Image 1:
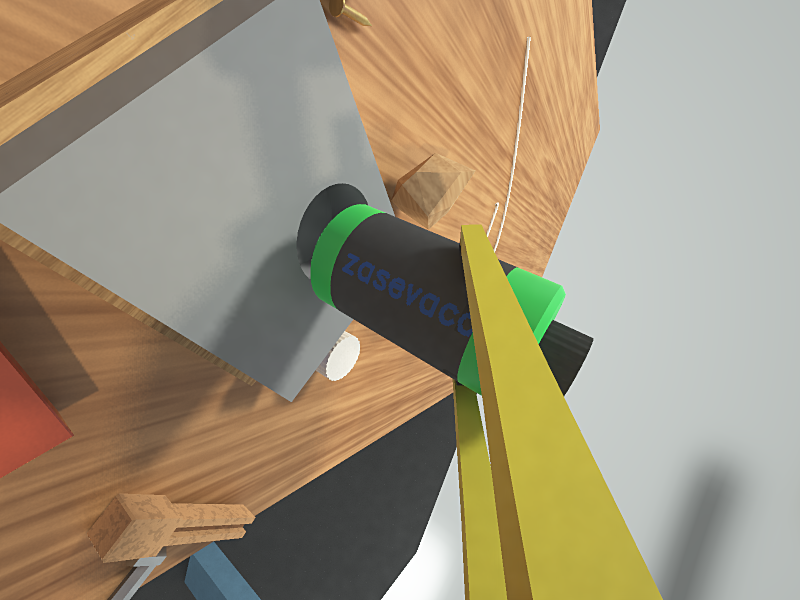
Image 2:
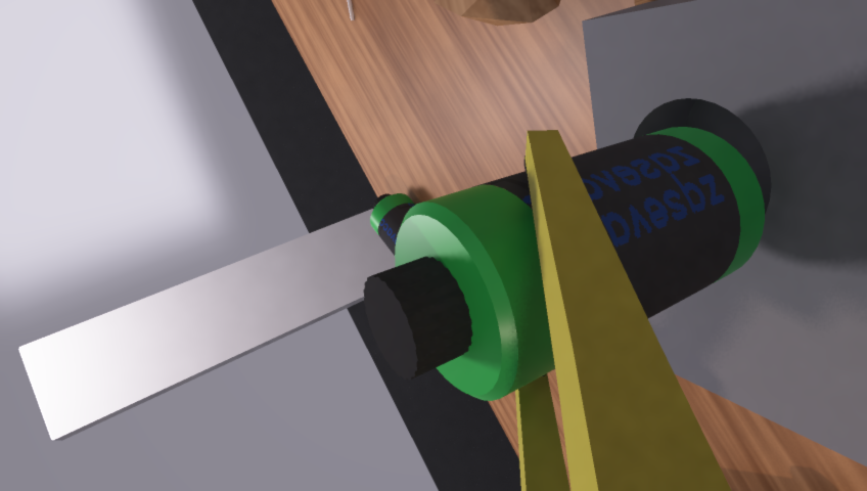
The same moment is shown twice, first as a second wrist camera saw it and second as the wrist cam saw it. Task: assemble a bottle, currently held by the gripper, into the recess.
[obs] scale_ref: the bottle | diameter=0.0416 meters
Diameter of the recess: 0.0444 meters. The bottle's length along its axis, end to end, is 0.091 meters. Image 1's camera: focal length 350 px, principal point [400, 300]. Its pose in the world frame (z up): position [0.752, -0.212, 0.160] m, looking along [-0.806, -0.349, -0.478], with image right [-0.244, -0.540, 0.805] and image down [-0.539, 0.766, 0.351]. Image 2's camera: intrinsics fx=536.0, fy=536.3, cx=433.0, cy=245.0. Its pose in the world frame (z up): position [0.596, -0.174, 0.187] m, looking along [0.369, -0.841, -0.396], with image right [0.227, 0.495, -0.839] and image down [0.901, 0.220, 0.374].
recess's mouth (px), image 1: [337, 236]
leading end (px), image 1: [346, 253]
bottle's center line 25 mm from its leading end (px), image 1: [396, 279]
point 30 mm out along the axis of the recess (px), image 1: [393, 256]
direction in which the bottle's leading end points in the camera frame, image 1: [-0.81, -0.43, 0.41]
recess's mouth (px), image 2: [692, 175]
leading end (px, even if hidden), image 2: [688, 203]
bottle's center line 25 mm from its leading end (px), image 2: [624, 230]
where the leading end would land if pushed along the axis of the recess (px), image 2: [717, 188]
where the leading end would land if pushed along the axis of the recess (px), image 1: [324, 245]
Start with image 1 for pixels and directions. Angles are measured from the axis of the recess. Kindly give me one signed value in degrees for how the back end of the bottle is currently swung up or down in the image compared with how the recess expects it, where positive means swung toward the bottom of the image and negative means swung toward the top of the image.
+4°
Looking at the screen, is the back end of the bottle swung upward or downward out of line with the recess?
downward
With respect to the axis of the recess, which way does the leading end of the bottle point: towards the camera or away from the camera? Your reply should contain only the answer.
towards
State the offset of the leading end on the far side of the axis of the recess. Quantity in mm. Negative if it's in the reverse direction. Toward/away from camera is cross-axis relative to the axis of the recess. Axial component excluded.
-6.1
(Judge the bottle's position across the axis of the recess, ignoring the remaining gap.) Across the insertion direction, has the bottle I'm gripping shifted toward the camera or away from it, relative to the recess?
It has shifted toward the camera.
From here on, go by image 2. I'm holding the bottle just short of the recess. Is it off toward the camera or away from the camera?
It's off toward the camera.
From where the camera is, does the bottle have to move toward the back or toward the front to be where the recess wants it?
back
